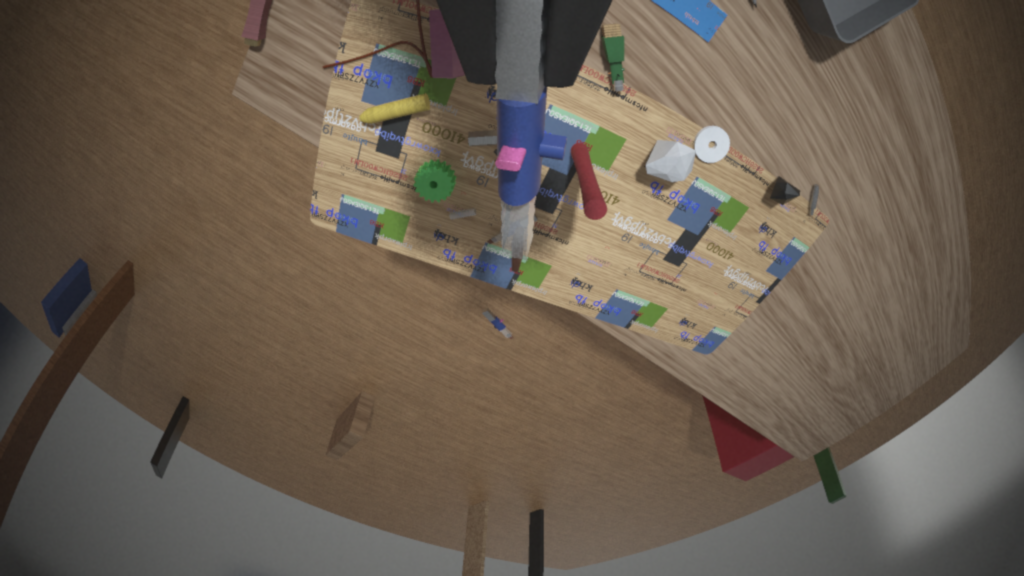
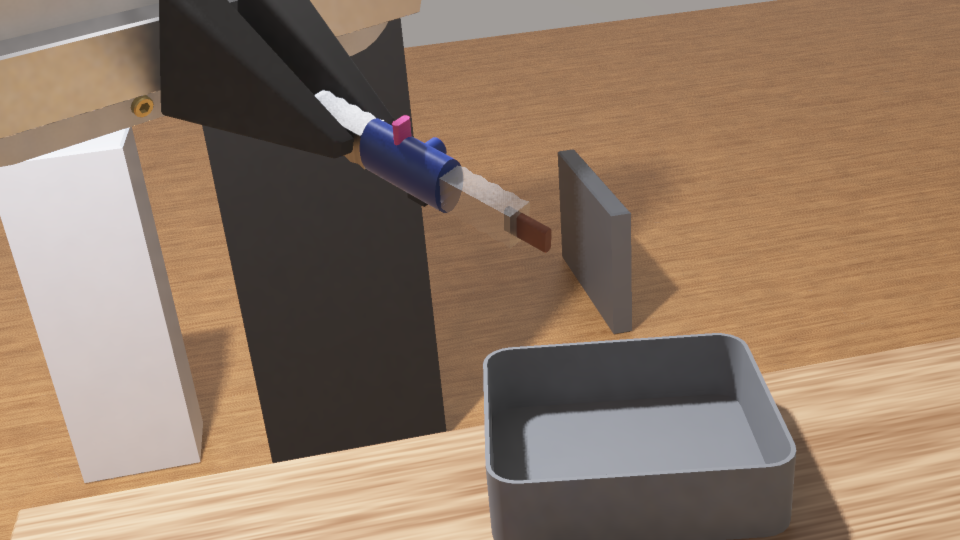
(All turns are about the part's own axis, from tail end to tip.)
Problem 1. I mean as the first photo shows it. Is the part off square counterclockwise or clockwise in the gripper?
clockwise
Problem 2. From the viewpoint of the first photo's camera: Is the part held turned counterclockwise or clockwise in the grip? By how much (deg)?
clockwise, 11°
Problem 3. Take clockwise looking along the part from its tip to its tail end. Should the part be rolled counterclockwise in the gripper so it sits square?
no
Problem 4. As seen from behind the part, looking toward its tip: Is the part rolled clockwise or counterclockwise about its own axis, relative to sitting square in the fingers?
clockwise
